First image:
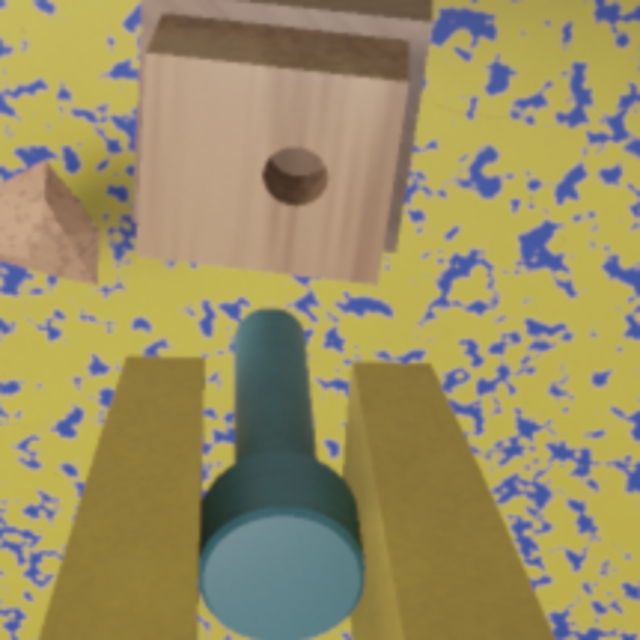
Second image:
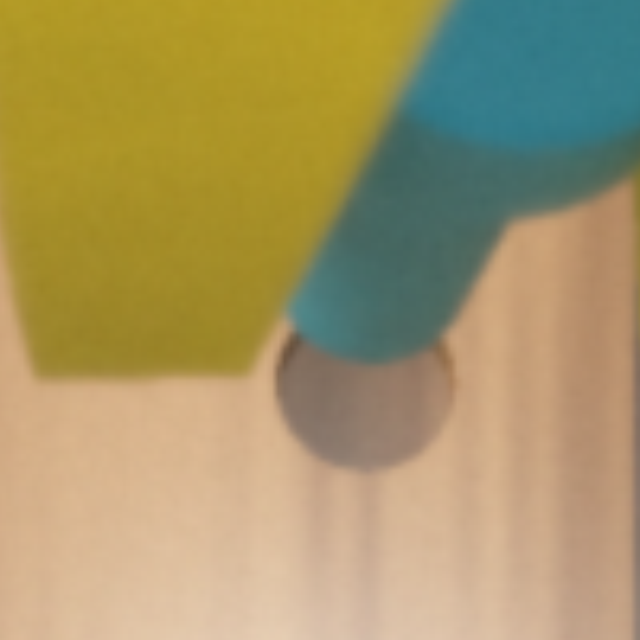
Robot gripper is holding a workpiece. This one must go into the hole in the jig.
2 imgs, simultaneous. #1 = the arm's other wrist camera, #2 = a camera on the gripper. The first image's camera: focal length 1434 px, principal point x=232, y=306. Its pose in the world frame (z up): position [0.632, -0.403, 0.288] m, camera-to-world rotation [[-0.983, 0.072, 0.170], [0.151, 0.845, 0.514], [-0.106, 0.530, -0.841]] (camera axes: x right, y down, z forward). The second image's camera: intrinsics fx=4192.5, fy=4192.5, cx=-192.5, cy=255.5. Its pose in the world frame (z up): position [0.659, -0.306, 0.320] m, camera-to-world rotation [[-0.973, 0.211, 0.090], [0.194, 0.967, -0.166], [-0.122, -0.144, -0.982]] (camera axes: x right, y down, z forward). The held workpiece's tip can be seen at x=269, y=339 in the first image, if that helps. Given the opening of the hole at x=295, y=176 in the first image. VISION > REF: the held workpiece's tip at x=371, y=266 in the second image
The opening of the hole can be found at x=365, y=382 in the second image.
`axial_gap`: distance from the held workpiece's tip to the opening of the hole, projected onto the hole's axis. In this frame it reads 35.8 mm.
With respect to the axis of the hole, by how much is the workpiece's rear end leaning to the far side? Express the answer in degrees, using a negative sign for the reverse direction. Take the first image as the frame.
-6

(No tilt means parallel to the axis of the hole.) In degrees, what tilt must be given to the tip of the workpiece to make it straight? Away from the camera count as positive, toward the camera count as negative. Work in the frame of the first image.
-6°

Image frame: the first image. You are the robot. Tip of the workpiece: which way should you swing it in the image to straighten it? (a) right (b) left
a

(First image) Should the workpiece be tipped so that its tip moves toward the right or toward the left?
Its tip should move toward the right.
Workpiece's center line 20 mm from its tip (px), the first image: x=275, y=447
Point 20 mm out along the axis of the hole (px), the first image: x=282, y=260
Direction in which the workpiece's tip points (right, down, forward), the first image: [0.00, -0.45, 0.89]
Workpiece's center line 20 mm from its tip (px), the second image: x=441, y=111
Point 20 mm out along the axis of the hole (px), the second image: x=369, y=325
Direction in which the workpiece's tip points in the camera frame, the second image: [0.02, 0.25, 0.97]
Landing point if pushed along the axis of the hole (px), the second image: x=363, y=380
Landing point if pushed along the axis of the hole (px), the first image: x=294, y=176
